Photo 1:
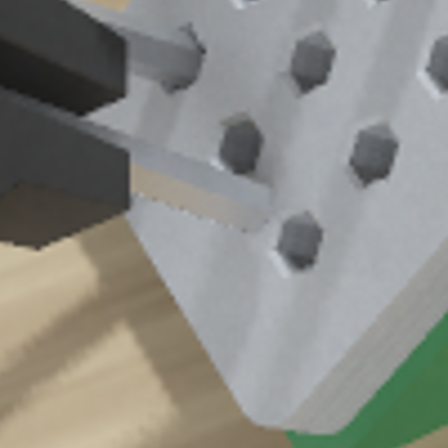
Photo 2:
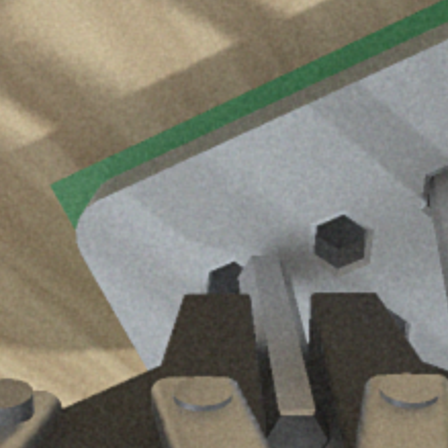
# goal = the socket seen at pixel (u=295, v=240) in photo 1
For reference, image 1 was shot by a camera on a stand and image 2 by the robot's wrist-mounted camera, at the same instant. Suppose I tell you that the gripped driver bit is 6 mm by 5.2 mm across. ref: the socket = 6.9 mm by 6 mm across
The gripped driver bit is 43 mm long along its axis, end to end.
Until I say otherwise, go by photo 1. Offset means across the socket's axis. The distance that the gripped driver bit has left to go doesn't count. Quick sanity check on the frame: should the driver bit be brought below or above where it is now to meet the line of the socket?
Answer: Below

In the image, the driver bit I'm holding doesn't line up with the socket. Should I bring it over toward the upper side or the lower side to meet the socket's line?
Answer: lower

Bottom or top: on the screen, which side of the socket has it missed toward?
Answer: top

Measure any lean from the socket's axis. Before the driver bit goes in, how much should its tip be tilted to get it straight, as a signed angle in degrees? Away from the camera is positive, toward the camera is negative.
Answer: +7°

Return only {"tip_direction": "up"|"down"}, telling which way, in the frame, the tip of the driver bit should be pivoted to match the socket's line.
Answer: {"tip_direction": "up"}

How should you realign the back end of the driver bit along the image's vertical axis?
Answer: Tilt it down

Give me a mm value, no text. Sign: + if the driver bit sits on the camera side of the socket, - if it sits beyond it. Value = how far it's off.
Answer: -4.3
